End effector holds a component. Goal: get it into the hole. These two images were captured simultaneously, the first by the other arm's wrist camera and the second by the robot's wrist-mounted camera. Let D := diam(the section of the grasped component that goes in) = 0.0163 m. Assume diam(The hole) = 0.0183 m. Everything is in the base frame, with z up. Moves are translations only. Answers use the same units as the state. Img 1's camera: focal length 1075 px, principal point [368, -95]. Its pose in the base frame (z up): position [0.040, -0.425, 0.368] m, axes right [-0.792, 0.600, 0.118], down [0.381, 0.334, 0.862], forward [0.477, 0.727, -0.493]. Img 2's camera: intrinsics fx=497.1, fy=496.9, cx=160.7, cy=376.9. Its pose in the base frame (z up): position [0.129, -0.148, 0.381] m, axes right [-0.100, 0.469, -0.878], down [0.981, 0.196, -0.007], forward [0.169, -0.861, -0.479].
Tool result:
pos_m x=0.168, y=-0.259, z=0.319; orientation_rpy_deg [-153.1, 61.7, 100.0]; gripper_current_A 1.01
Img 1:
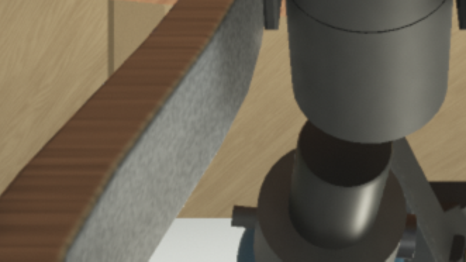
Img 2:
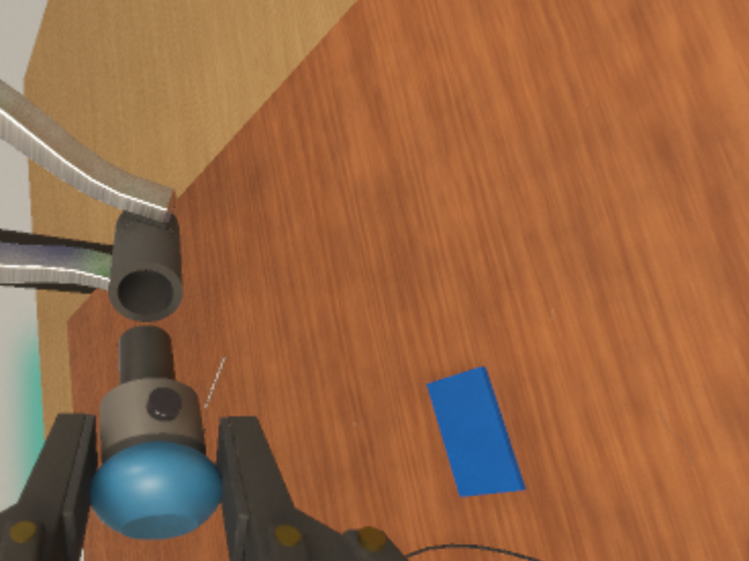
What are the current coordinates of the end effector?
x=0.168, y=-0.259, z=0.319
